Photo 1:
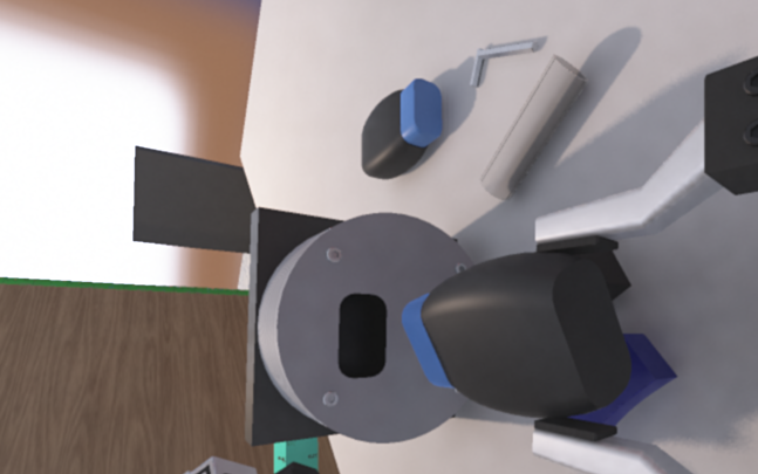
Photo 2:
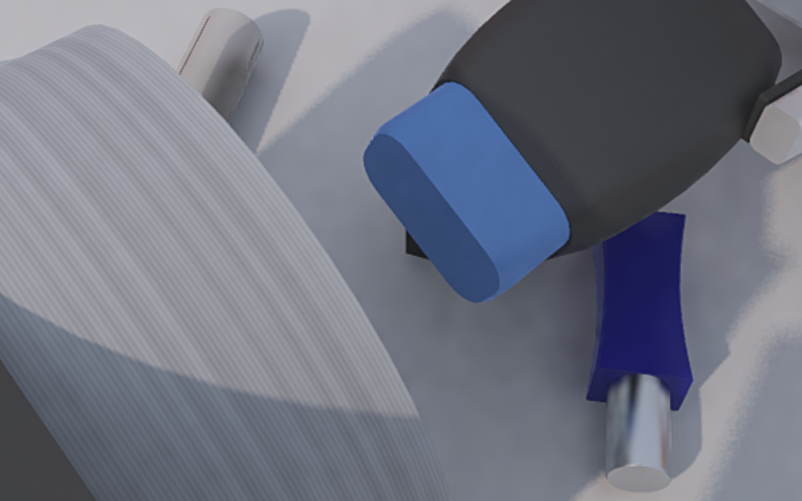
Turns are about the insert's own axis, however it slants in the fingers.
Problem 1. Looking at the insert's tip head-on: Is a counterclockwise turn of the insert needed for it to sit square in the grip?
Yes
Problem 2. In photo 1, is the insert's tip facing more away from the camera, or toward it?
Away
